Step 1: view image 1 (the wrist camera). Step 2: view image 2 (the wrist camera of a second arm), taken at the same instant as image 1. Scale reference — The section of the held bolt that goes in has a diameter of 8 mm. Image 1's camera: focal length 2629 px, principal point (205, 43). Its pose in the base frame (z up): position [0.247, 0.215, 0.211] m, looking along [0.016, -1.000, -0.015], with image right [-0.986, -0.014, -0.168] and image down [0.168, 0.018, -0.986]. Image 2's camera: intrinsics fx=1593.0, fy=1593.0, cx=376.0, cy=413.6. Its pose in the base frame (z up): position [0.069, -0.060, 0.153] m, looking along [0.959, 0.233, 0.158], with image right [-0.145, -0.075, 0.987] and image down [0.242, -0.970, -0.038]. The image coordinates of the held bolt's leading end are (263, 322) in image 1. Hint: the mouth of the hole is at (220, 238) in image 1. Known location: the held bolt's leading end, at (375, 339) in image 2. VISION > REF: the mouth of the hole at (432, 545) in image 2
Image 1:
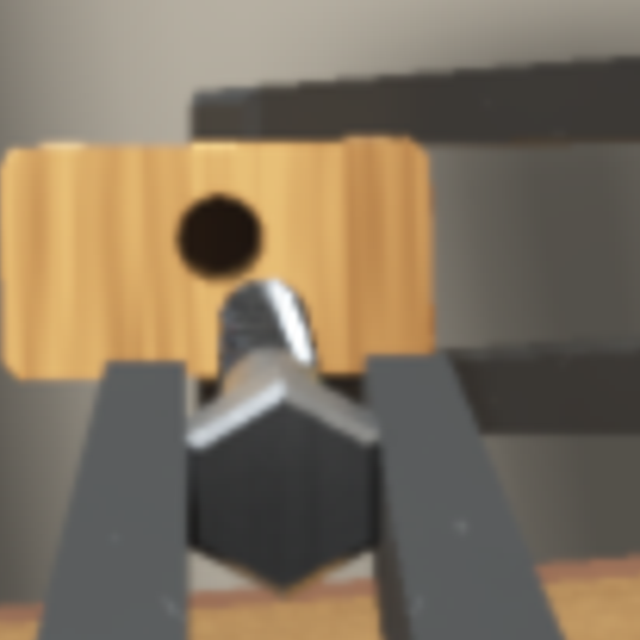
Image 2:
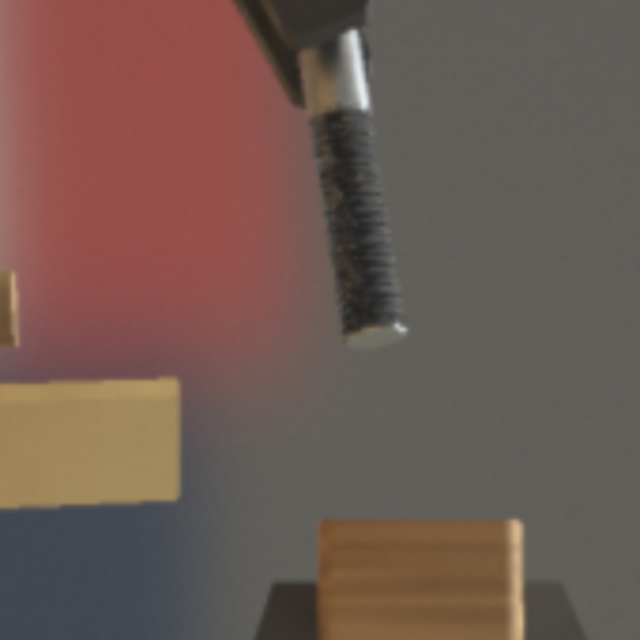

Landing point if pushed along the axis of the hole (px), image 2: (375, 541)
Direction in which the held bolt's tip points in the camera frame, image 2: [0.15, 0.96, -0.22]
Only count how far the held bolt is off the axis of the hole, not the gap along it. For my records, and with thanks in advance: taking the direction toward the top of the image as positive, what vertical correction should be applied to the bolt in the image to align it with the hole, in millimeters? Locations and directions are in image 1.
+7 mm
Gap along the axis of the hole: 24 mm
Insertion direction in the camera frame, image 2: [0.00, 0.97, -0.22]
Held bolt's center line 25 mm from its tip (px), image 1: (271, 390)
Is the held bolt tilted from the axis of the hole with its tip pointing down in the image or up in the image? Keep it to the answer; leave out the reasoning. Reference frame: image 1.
Up
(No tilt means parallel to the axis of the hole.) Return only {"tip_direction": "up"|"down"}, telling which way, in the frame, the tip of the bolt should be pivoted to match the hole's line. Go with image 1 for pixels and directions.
{"tip_direction": "down"}
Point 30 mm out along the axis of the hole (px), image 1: (220, 244)
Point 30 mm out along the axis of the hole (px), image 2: (431, 302)
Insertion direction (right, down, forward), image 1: [0.00, 0.06, 1.00]
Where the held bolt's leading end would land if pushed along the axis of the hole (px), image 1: (258, 310)
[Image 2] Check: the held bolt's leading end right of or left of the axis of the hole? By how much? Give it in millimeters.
7 mm left
